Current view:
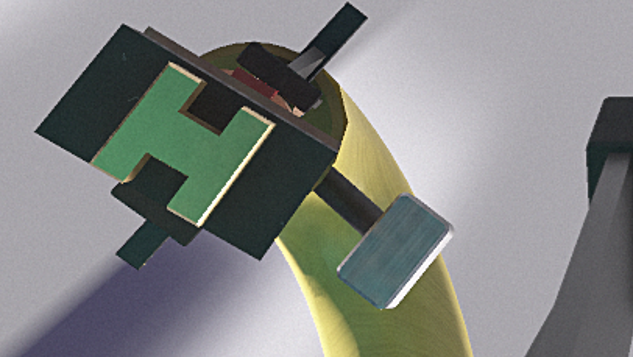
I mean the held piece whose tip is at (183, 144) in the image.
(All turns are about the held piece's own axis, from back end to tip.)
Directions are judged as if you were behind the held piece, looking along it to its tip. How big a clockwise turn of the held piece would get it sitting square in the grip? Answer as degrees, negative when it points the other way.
-6
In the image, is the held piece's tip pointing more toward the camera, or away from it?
Toward
